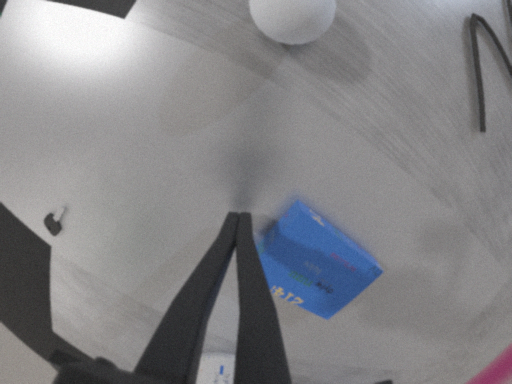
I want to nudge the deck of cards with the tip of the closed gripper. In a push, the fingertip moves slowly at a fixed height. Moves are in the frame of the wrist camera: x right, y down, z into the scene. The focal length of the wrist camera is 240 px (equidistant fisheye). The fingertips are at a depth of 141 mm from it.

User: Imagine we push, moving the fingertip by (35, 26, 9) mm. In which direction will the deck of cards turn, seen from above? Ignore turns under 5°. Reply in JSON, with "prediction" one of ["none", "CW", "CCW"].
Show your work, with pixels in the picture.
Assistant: The push goes from (239, 218) to (294, 256).
In the picture, it goes mostly right.
The center of mass is at (315, 268).
The push's line passes through the center of mass.
Pushing right, through the center of mass, slides it with almost no turn.
Answer: {"prediction": "none"}

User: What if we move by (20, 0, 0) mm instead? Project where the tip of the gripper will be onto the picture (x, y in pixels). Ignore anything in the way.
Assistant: (273, 218)
